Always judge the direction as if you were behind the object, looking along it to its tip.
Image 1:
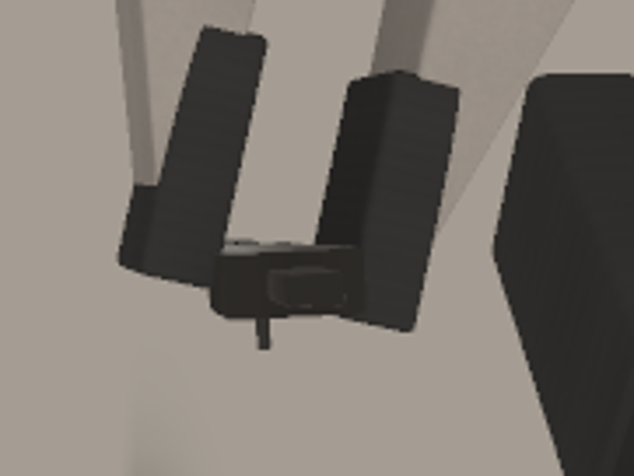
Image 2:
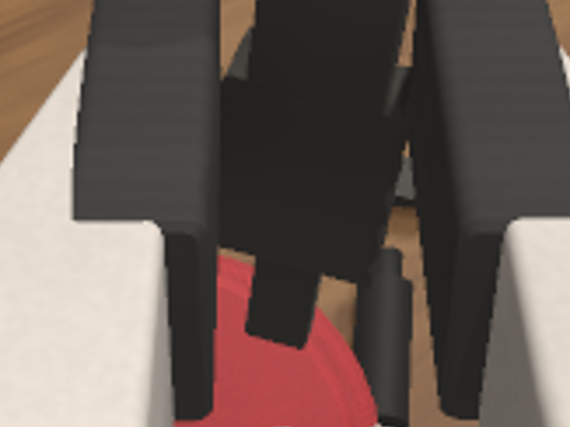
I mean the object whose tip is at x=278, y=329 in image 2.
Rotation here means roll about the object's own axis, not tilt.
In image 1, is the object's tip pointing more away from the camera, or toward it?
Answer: Toward
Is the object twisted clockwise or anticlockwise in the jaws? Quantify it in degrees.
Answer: Clockwise, 15°
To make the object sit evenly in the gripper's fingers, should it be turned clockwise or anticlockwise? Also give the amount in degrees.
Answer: Anticlockwise, 15°
